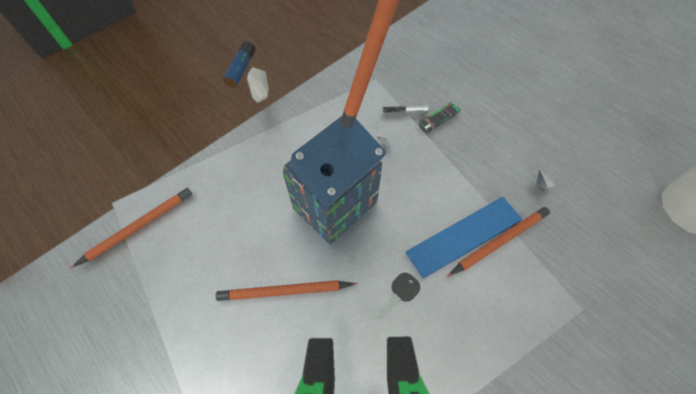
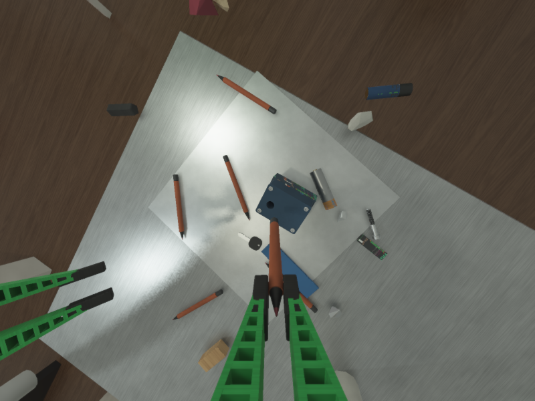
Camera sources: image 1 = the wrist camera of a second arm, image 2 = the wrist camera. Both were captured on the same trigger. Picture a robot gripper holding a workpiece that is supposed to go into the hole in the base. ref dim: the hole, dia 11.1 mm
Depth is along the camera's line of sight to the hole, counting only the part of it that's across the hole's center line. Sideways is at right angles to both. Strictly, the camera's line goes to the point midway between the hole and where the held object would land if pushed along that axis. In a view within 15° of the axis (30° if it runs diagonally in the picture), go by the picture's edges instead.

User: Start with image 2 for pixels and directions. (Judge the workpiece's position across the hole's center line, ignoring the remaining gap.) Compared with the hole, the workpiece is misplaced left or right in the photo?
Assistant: Right
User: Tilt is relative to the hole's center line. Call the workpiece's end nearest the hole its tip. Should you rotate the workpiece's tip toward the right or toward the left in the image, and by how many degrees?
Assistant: Toward the right, 16°
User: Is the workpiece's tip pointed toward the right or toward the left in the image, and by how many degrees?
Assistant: Toward the left, 16°
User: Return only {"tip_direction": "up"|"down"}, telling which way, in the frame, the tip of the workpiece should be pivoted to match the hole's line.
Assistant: {"tip_direction": "up"}
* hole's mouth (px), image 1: [327, 169]
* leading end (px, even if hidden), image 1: [346, 124]
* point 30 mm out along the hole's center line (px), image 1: [334, 155]
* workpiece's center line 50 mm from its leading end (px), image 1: [366, 65]
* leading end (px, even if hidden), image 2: [274, 220]
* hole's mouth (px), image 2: [270, 205]
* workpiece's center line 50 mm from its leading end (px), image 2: [274, 242]
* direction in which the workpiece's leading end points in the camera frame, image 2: [0.01, -0.29, 0.96]
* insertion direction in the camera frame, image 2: [0.29, -0.34, 0.89]
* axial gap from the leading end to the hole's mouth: 45.8 mm
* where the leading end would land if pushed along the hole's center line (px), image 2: [283, 205]
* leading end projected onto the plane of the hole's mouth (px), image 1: [334, 149]
